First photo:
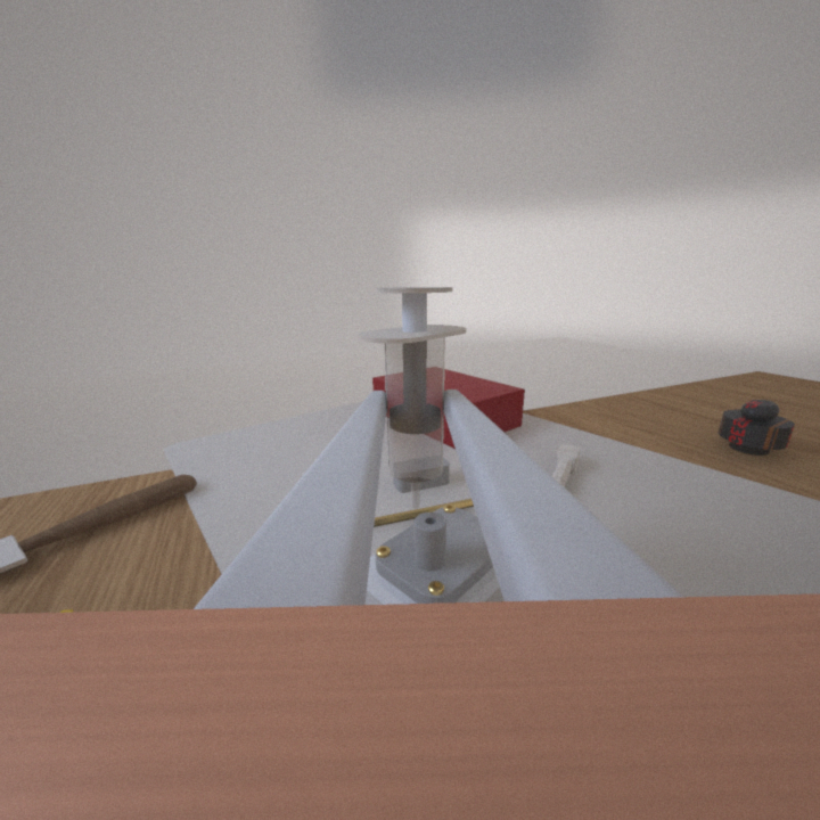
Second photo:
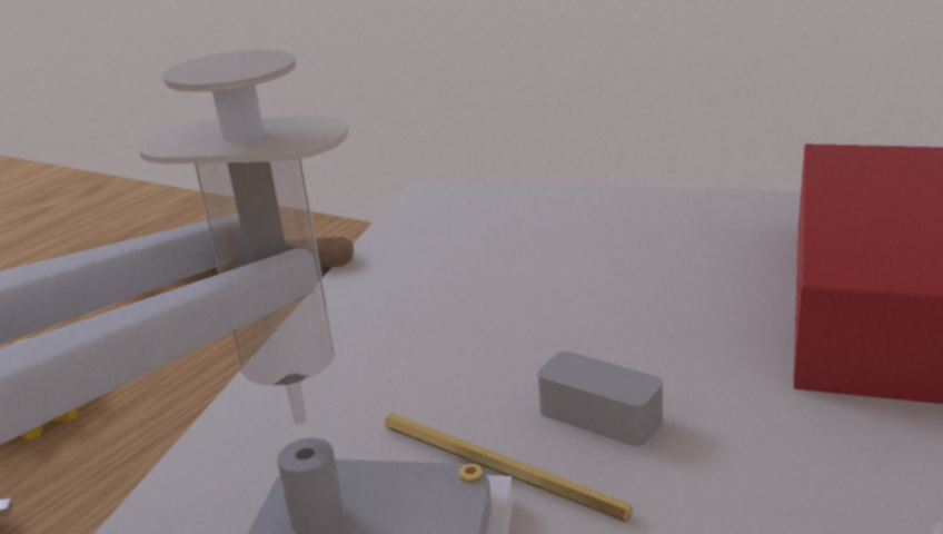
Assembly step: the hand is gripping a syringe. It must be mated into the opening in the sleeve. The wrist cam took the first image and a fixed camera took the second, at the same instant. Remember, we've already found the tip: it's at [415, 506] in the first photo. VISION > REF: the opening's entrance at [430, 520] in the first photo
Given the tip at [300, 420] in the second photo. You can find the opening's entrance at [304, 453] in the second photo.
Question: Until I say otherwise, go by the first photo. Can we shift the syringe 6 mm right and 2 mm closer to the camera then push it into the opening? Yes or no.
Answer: Yes. It's already straight, so go ahead.
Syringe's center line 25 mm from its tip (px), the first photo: [415, 453]
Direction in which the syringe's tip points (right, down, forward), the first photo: [0.01, 0.95, 0.32]
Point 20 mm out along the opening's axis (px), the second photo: [291, 385]
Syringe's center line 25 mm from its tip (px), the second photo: [282, 333]
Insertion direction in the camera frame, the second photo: [0.08, 0.89, 0.44]
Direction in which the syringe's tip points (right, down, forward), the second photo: [0.08, 0.89, 0.44]
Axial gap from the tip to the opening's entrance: 5 mm
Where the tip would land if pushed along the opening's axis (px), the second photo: [303, 437]
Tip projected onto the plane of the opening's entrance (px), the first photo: [415, 517]
